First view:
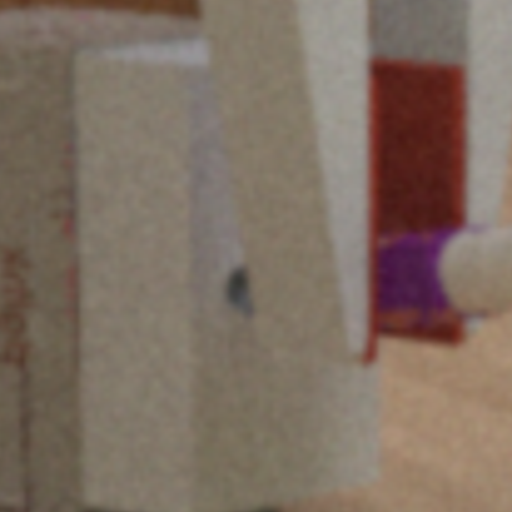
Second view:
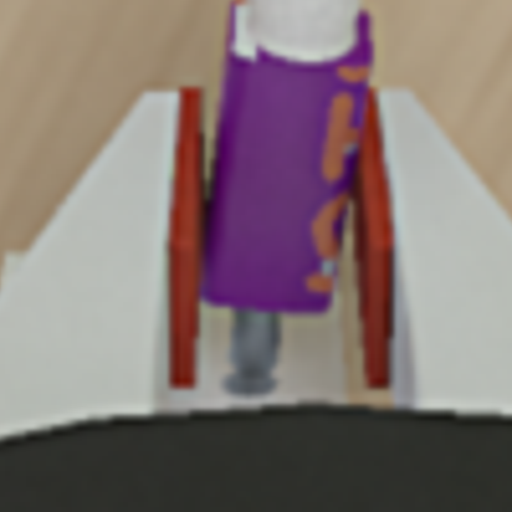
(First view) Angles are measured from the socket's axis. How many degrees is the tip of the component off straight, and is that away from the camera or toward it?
9°, away from the camera
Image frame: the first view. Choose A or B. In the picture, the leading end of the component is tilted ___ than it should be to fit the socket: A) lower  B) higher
A
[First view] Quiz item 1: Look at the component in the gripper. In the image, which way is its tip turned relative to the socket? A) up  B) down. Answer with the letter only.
B
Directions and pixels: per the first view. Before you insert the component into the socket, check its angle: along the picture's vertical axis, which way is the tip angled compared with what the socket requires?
Down
